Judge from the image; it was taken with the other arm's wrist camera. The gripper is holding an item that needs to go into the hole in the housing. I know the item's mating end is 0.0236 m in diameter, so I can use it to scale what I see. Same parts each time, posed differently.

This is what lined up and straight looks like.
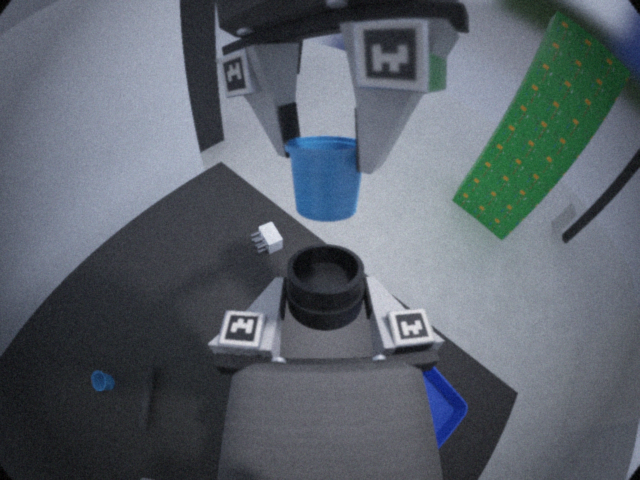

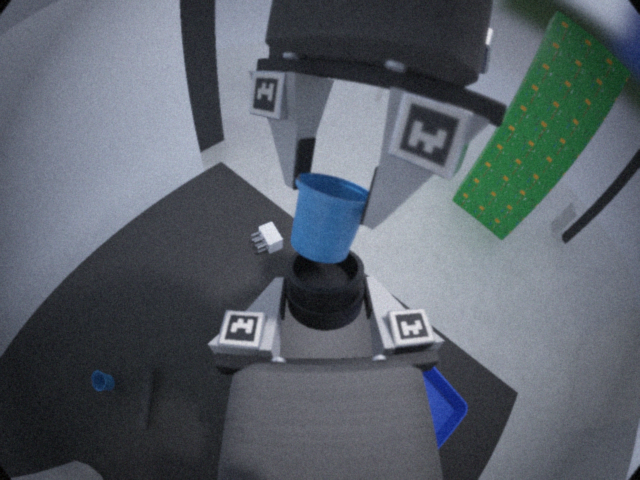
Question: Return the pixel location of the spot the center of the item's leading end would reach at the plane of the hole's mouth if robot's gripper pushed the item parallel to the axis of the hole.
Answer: [319, 271]
